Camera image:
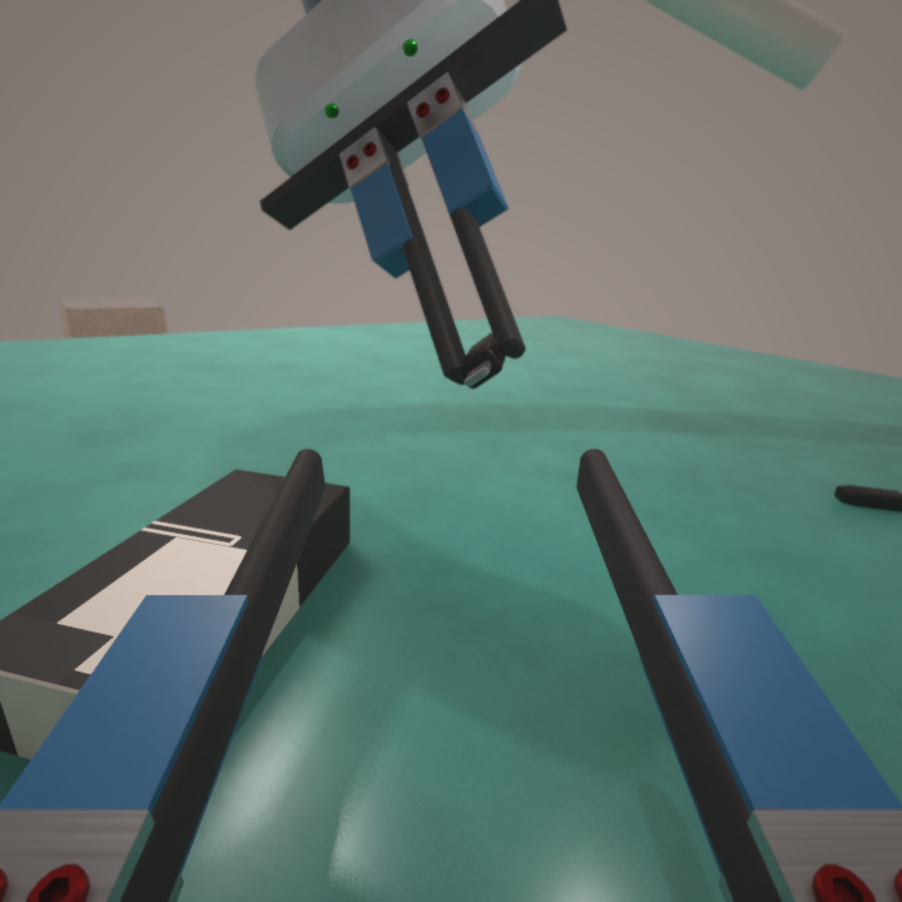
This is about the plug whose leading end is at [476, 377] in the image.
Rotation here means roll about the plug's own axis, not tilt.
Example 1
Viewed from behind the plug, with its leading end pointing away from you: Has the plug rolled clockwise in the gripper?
Yes
